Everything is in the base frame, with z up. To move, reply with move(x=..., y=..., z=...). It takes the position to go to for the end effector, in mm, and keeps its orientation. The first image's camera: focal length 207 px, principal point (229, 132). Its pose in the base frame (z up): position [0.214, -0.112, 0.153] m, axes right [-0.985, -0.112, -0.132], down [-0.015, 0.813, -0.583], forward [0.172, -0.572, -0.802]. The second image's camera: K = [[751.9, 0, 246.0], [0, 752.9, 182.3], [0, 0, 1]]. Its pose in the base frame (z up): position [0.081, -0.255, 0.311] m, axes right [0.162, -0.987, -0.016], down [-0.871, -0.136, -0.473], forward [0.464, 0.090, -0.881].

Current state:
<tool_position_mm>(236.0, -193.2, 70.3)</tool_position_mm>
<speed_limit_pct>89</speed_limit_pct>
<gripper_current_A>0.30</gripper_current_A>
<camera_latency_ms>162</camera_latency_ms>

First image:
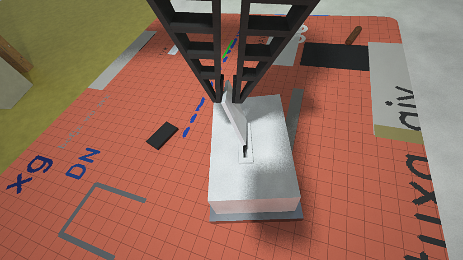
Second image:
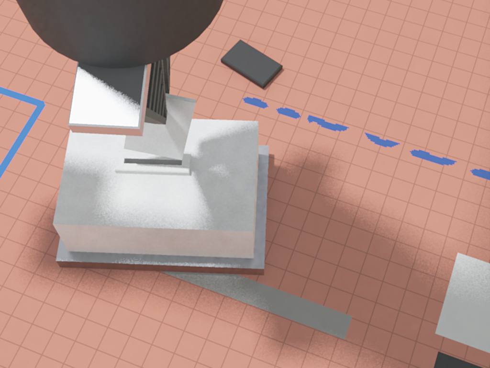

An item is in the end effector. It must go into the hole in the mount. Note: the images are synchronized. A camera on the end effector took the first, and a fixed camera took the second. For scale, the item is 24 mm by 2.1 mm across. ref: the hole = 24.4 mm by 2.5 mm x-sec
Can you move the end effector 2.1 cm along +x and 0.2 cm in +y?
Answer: move(x=257.0, y=-191.2, z=70.3)
